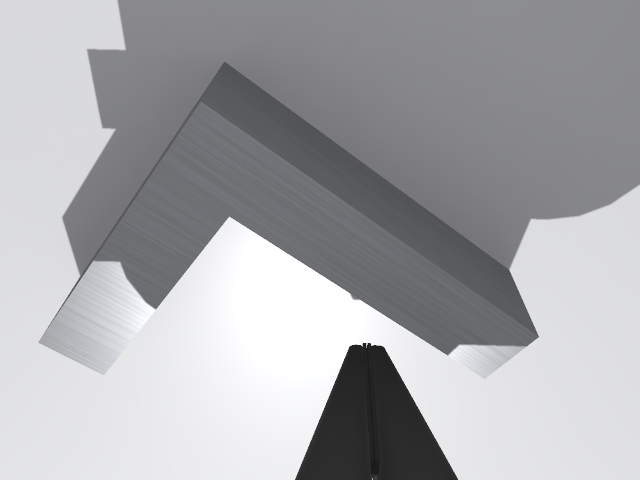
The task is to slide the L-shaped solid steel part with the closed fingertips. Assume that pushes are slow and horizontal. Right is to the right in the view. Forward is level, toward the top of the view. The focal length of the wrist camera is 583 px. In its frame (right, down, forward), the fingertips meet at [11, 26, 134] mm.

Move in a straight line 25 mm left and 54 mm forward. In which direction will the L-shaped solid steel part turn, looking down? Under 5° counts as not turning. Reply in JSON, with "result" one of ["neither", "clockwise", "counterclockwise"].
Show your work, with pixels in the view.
The push goes from [365, 354] to [241, 129].
In the view, it goes mostly up.
The center of mass is at [274, 236].
The push's line passes right of the center of mass.
Pushing up, right of the center of mass, turns it counterclockwise.
Answer: {"result": "counterclockwise"}
